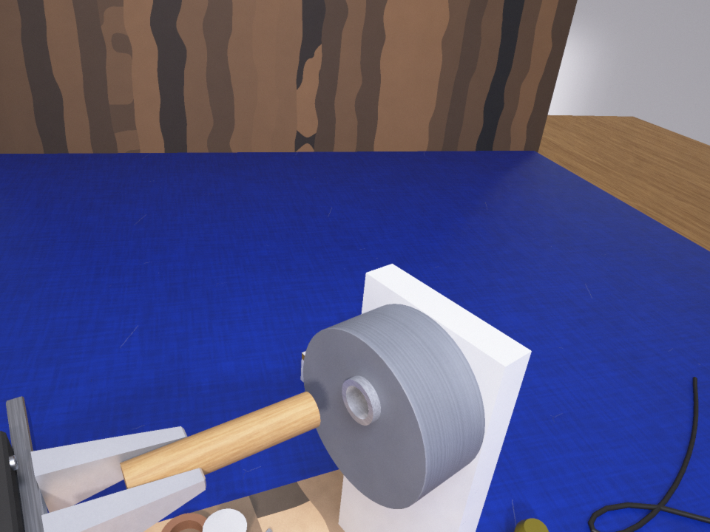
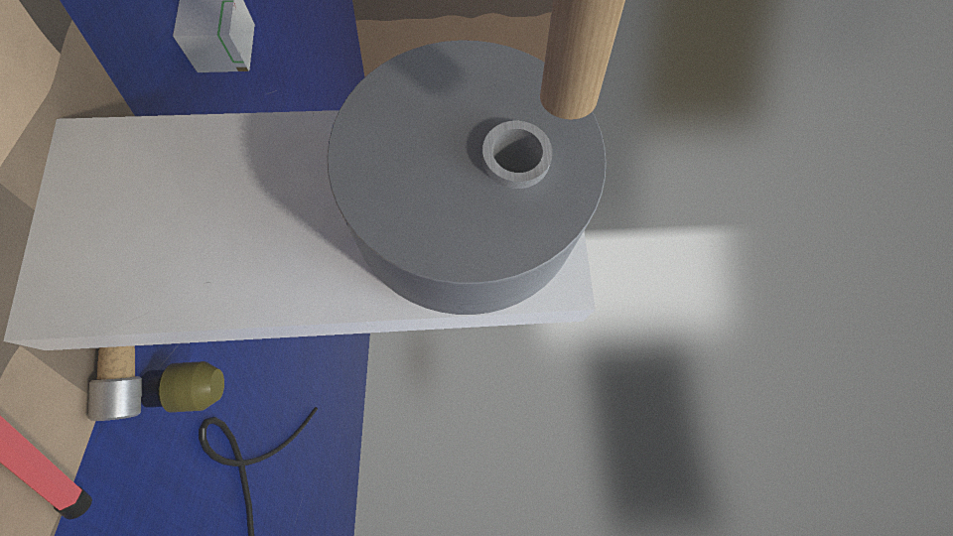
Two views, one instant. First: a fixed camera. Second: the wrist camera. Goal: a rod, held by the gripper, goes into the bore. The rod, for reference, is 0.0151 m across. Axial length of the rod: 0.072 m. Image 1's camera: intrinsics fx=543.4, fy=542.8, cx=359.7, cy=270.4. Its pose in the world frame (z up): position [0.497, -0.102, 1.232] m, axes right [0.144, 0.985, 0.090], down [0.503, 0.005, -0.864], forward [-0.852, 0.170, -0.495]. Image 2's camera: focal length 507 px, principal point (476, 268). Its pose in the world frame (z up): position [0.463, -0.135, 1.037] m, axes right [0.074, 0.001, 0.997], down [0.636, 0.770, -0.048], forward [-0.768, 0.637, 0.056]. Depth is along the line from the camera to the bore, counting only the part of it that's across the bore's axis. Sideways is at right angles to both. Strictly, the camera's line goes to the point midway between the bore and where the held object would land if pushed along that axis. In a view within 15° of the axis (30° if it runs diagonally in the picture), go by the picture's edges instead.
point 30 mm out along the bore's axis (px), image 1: (301, 431)
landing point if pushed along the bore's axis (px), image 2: (551, 150)
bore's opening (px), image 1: (357, 402)

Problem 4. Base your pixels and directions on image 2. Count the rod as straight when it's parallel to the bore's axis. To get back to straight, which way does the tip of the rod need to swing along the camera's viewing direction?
Away from the camera

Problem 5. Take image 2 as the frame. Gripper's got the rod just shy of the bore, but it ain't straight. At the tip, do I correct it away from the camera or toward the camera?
Away
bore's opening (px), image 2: (517, 150)
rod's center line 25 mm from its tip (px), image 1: (254, 432)
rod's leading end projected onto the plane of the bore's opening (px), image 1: (359, 385)
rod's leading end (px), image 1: (311, 409)
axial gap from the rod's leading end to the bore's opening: 25.8 mm
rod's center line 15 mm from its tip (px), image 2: (578, 51)
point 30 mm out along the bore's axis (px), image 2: (531, 86)
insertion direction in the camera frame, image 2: [-0.04, 0.33, 0.94]

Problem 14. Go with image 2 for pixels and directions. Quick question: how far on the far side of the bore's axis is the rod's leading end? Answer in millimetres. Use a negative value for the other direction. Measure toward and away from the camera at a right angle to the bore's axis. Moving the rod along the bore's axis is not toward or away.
3.0

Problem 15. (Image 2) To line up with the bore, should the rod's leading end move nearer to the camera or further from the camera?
nearer

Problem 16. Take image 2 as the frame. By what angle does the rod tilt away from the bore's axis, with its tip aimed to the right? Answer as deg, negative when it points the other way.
4
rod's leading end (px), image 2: (568, 97)
